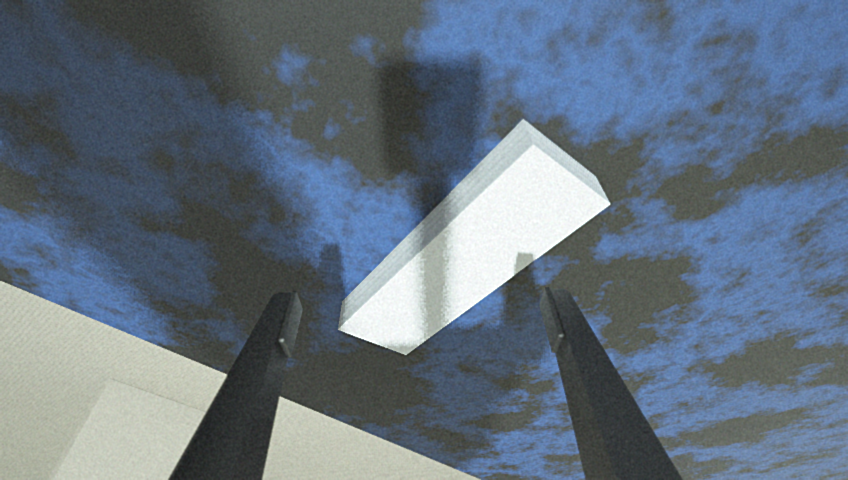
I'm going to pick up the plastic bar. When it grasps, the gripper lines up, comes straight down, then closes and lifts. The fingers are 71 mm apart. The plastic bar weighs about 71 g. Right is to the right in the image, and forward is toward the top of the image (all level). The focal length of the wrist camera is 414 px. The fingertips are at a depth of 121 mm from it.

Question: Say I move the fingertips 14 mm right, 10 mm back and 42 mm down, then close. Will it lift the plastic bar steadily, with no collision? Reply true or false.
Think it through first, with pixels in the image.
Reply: Open fingertips: [362, 227] and [547, 225]
Their height above the table: 10 mm
Way in: a finger hits the plastic bar at [556, 228].
Answer: false
